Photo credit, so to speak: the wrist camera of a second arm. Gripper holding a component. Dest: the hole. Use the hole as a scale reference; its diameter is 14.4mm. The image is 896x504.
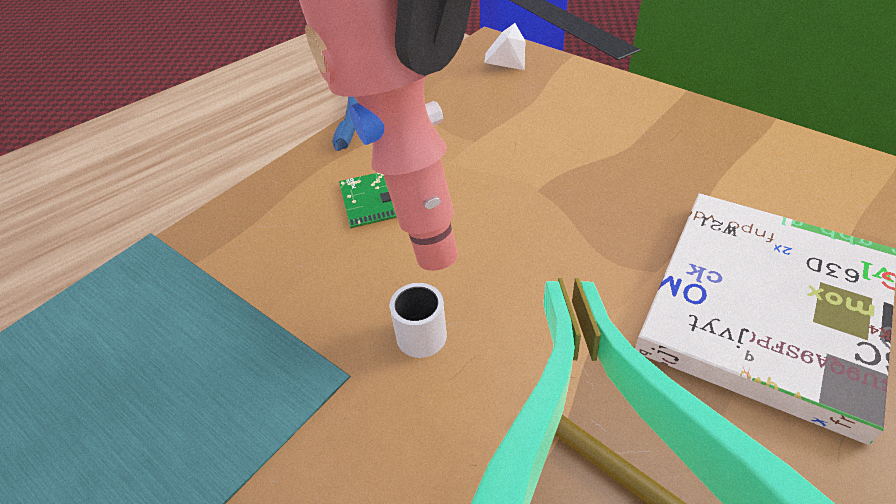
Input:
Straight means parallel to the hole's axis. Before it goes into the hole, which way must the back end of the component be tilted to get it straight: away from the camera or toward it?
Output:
The back end must be tilted 12° toward the camera.
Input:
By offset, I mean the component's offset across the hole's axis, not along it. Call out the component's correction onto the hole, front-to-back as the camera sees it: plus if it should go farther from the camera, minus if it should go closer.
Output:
-4 mm
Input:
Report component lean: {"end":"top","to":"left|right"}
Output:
{"end":"top","to":"left"}
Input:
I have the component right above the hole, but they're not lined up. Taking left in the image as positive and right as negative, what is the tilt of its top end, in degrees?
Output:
8°
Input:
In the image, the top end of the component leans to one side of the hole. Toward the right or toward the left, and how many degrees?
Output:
Toward the left, 8°
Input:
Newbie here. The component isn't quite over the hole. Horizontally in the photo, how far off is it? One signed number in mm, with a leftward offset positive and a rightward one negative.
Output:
-9 mm
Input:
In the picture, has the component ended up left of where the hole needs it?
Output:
No
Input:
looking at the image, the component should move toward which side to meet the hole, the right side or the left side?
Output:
the left side
